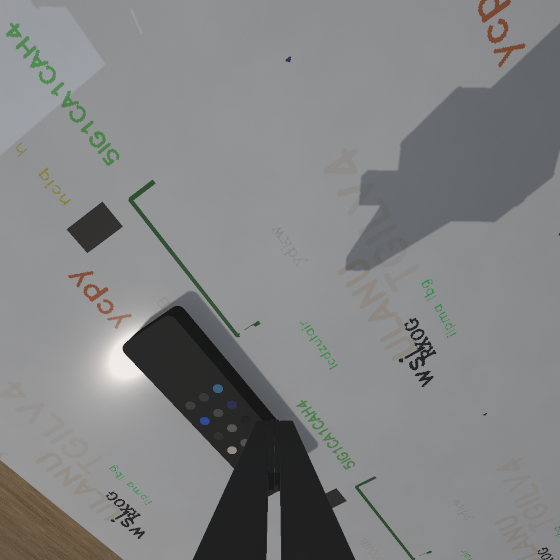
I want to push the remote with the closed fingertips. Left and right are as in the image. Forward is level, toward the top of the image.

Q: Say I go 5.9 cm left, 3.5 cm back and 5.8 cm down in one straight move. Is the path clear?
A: Yes
